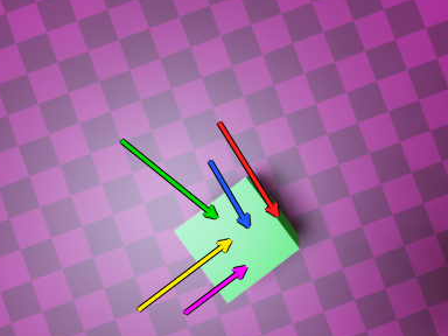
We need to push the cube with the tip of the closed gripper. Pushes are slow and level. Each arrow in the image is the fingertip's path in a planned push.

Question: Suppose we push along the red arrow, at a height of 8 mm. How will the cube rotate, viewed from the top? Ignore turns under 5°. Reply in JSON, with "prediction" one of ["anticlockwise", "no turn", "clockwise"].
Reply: {"prediction": "clockwise"}
